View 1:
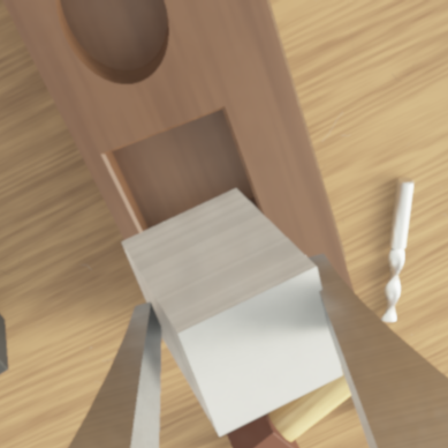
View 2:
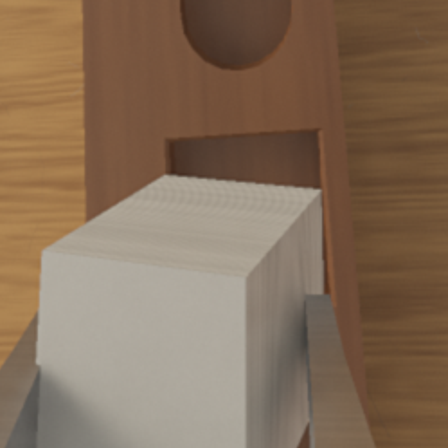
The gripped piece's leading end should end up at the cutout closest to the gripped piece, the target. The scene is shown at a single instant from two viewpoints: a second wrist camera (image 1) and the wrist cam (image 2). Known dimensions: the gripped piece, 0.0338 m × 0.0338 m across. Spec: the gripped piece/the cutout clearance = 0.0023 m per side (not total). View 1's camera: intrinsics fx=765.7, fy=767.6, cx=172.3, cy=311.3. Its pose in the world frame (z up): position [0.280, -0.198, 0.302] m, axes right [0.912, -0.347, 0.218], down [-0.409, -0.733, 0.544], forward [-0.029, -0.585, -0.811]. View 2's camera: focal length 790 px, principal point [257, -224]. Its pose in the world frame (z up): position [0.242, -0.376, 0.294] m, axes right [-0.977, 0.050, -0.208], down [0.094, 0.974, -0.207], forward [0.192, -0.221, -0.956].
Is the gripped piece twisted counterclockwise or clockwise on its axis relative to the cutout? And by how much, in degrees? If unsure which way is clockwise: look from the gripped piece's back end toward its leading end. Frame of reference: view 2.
clockwise, 4°

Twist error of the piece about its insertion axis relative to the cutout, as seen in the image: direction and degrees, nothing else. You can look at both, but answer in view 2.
clockwise 4°

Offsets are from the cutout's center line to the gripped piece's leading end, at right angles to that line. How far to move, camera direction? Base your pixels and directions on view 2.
2 mm away from the camera.

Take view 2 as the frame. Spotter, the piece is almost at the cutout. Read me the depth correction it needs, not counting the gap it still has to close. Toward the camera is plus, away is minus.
-2 mm

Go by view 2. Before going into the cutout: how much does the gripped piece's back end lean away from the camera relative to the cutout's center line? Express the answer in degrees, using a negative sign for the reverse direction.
+2

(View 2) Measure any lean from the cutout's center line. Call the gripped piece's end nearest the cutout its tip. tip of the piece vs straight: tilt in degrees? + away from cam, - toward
-2°

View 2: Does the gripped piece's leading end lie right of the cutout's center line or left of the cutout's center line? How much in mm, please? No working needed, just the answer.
left, 1 mm
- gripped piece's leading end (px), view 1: [197, 265]
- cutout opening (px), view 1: [185, 185]
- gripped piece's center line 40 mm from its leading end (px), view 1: [256, 342]
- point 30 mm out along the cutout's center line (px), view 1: [191, 236]
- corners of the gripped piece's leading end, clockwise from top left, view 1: [121, 241], [236, 188], [265, 286], [161, 336]
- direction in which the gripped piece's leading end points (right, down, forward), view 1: [-0.32, -0.50, 0.80]
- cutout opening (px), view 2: [248, 220]
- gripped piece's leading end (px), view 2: [240, 275]
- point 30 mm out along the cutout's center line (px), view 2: [243, 266]
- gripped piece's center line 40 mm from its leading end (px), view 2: [152, 374]
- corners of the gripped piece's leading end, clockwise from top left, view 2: [164, 175], [321, 189], [324, 386], [160, 358]
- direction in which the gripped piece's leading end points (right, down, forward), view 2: [0.31, 0.21, 0.93]
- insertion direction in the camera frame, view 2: [0.02, 0.22, 0.97]
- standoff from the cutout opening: 42 mm
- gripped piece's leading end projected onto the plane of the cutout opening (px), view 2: [247, 210]
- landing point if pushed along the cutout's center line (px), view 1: [187, 191]
